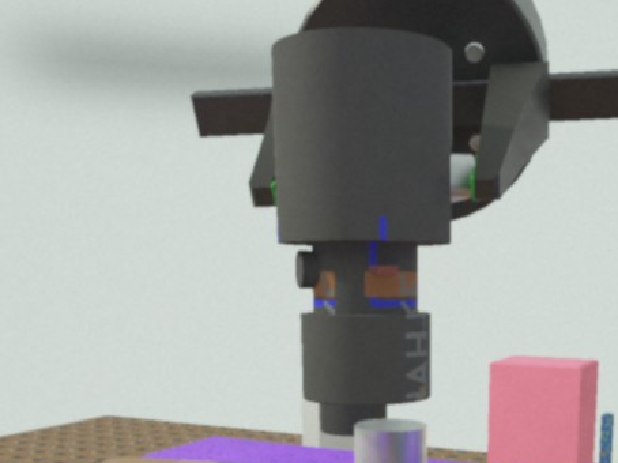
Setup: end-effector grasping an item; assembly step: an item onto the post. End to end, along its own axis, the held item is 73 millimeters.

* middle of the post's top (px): (391, 425)
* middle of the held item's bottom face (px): (367, 397)
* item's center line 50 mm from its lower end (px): (363, 165)
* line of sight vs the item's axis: 82.6°
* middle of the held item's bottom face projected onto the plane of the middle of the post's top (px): (367, 427)

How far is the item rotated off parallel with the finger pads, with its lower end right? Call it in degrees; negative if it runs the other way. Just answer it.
-1.1

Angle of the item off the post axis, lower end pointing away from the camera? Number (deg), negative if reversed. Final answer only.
-1.0
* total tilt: 1.1°
